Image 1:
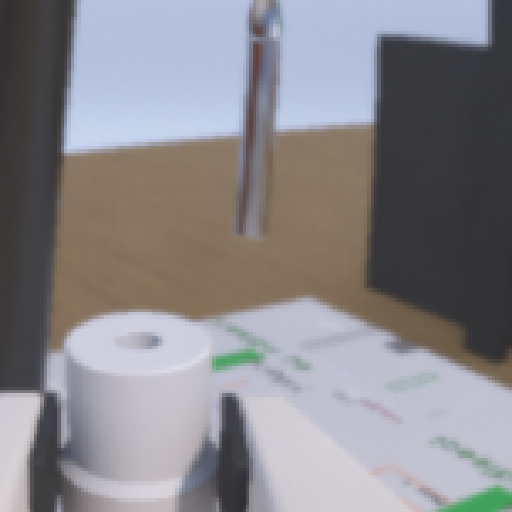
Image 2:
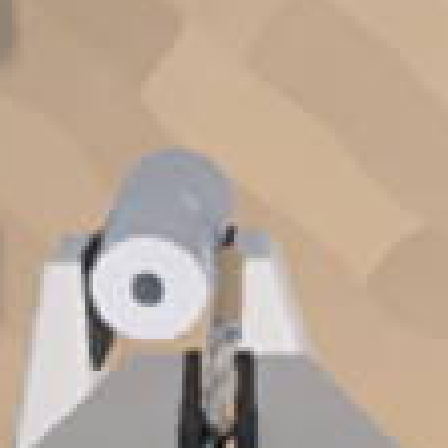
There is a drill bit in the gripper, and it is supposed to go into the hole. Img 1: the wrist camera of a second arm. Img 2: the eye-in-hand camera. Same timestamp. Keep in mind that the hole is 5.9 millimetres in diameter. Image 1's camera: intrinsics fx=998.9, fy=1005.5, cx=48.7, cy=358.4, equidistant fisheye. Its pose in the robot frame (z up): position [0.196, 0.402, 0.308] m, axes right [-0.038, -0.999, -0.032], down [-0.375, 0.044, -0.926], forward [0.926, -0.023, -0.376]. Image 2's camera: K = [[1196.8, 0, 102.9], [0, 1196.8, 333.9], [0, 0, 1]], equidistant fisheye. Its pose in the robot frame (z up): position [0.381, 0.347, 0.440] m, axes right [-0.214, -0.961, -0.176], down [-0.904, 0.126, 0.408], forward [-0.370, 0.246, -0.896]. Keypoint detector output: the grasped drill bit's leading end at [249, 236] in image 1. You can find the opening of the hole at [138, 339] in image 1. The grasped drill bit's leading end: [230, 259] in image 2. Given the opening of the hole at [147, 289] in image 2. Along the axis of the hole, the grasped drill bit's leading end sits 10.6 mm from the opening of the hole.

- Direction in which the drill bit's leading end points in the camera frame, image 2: [0.12, -0.43, 0.89]

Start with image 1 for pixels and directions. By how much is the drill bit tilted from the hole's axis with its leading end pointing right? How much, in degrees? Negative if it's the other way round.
-3

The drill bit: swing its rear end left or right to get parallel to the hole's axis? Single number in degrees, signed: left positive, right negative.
3
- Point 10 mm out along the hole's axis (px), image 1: [137, 265]
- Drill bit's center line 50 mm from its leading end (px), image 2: [217, 427]
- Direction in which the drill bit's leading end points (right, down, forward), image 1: [-0.02, 0.91, 0.40]
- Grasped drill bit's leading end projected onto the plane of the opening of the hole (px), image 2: [236, 232]
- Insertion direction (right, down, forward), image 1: [0.05, 0.90, 0.42]
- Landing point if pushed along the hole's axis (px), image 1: [247, 310]
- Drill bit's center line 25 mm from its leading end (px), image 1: [263, 47]

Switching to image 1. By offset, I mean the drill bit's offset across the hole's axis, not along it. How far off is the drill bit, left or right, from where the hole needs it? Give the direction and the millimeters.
14 mm right

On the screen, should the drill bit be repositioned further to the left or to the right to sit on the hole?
It should be repositioned further to the left.

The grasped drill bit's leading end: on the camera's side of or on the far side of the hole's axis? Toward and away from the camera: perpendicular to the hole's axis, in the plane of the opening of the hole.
Far side

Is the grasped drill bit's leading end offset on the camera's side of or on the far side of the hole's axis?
Far side

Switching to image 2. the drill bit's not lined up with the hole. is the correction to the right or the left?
to the left

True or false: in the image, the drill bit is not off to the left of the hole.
True
